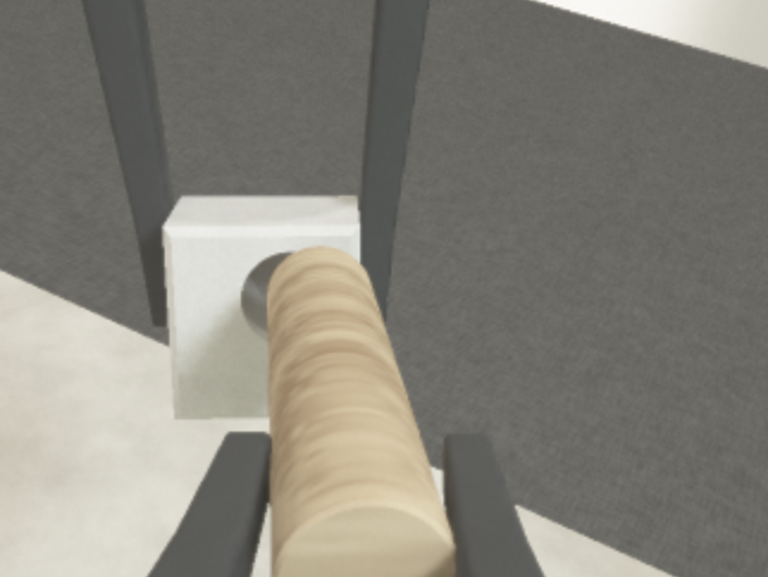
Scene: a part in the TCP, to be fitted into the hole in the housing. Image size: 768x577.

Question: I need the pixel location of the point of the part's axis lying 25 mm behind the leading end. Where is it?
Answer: (326, 336)
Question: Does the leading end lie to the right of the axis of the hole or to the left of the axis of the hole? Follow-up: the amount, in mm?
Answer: 6 mm right
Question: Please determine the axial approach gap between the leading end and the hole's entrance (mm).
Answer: 9
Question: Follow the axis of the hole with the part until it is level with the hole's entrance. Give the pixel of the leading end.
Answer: (320, 282)
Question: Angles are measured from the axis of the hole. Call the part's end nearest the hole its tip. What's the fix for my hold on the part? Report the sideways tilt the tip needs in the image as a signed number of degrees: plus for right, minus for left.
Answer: 4°
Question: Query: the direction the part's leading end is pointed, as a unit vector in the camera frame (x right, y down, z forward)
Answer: [-0.11, -0.29, 0.95]
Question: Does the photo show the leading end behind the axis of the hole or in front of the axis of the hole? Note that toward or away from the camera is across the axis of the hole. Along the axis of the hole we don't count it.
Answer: in front
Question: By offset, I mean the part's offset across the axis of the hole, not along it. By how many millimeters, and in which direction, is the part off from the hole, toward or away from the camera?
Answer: 5 mm toward the camera
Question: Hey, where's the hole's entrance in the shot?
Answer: (291, 300)
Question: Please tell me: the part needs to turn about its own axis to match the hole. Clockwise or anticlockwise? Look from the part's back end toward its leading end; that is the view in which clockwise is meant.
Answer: anticlockwise
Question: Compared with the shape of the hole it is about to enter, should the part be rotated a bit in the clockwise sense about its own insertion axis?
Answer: No
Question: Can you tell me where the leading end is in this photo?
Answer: (319, 295)
